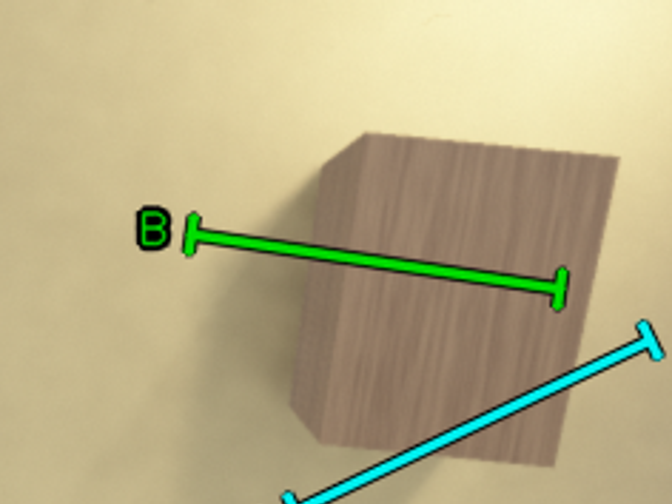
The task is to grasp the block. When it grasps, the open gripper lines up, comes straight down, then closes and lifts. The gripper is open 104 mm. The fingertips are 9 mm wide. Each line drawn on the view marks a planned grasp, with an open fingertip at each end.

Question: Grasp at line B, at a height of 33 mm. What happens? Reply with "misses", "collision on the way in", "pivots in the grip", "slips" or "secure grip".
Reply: secure grip
